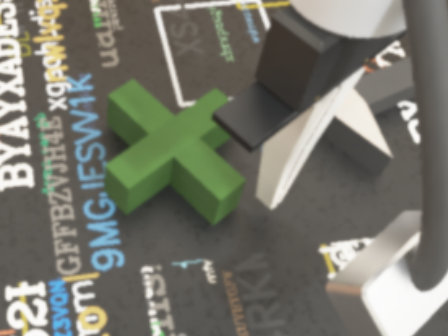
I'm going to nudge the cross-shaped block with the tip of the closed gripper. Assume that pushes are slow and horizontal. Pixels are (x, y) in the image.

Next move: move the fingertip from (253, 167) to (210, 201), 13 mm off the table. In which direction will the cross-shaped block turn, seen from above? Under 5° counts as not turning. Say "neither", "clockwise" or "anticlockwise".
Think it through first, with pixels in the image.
In the image, it goes mostly left.
The center of mass is at (171, 150).
The push's line passes below the center of mass.
Pushing left, below the center of mass, turns it clockwise.
Answer: clockwise
